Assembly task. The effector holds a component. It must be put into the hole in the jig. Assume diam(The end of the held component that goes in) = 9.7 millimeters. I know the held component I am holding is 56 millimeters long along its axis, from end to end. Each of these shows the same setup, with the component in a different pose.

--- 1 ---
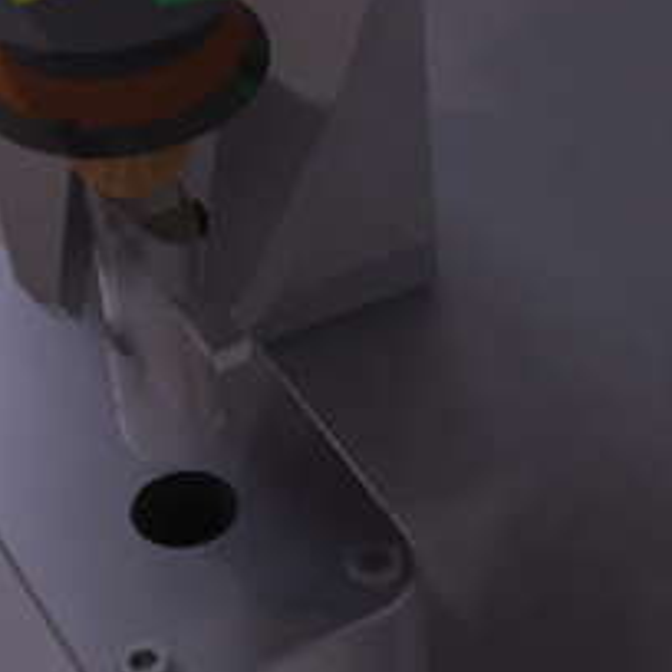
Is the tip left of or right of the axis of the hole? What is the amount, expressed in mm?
0.0 mm

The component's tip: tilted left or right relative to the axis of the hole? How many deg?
0°

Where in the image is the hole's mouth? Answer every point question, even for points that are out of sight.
(184, 508)

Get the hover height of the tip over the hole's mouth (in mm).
10.9 mm

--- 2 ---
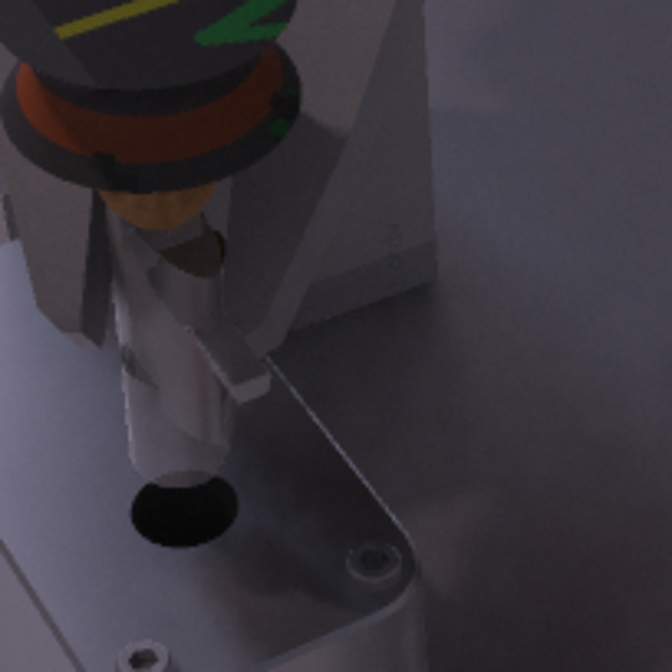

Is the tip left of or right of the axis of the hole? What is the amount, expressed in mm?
right, 0.3 mm

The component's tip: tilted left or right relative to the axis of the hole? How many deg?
left, 3°

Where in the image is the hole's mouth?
(184, 508)

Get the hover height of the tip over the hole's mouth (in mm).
6.2 mm

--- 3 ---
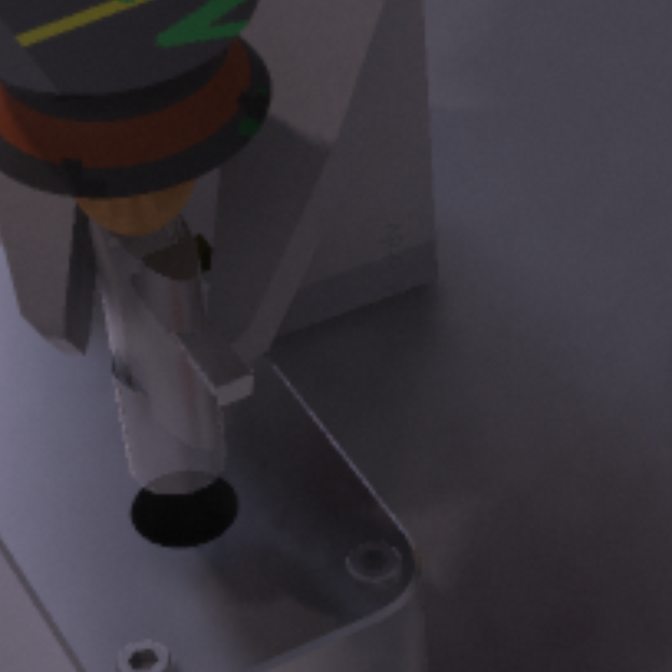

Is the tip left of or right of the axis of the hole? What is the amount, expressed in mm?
right, 0.1 mm

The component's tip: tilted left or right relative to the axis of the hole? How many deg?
0°

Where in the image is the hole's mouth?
(184, 508)

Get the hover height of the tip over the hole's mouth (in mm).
6.4 mm

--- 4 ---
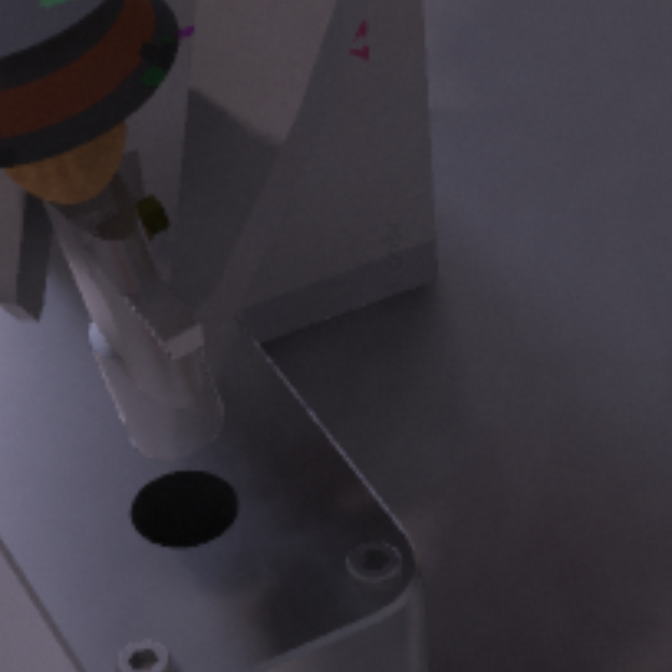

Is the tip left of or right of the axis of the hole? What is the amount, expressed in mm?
right, 0.6 mm

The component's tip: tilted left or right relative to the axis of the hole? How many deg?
right, 10°

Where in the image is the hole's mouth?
(184, 508)

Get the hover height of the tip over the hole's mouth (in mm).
9.3 mm

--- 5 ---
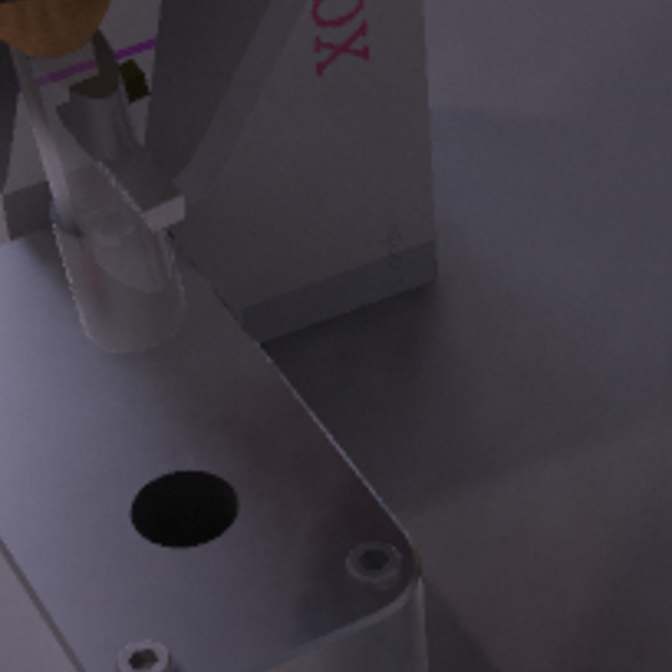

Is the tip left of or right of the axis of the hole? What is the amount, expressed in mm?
left, 1.9 mm

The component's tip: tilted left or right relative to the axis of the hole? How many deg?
right, 5°

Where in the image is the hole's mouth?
(184, 508)

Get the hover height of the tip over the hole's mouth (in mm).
30.2 mm

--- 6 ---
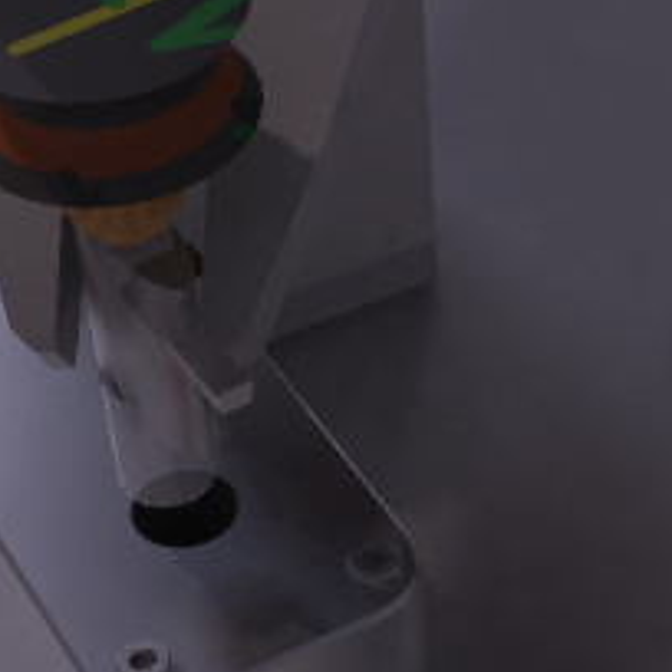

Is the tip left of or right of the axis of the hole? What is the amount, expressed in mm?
left, 1.1 mm

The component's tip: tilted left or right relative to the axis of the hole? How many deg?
0°

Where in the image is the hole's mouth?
(184, 508)

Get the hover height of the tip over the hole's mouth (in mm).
7.9 mm

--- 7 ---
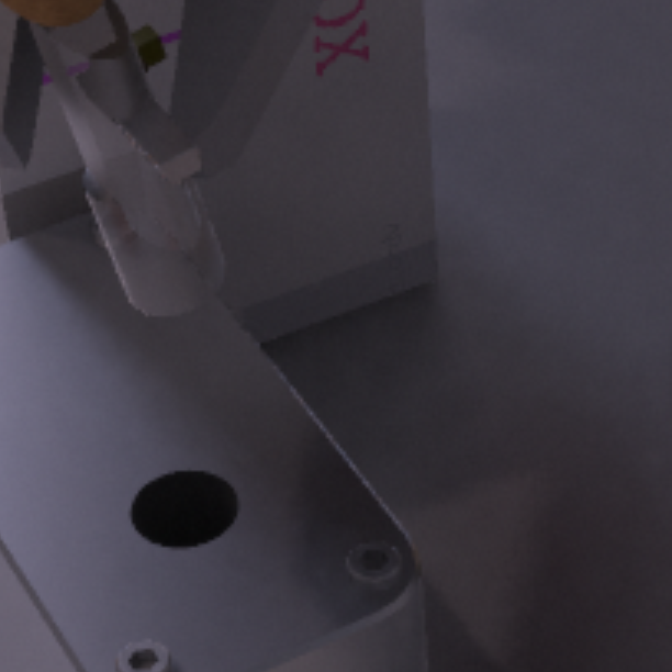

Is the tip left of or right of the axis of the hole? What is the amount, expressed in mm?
right, 2.5 mm

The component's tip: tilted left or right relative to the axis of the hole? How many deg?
right, 11°

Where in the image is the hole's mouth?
(184, 508)

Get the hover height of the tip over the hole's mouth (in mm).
28.8 mm

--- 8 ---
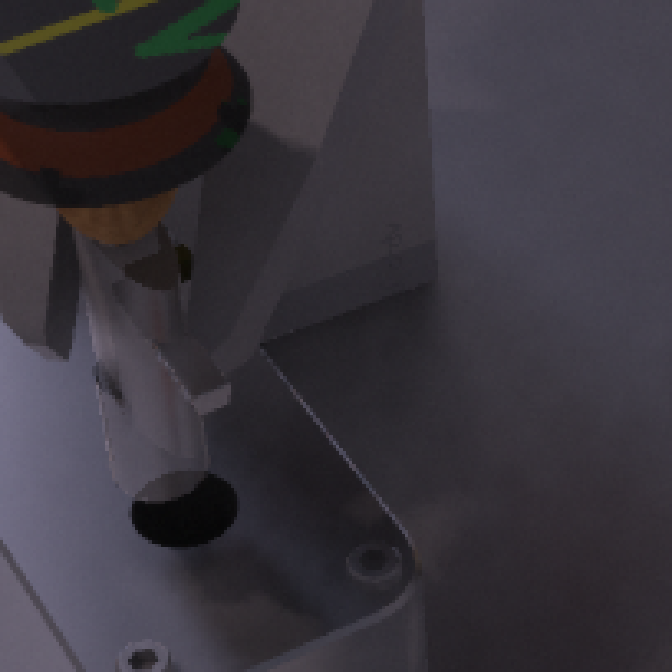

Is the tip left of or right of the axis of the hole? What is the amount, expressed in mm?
left, 1.8 mm

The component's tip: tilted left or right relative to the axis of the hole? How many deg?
0°

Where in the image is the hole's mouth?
(184, 508)

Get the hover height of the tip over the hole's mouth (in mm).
5.5 mm
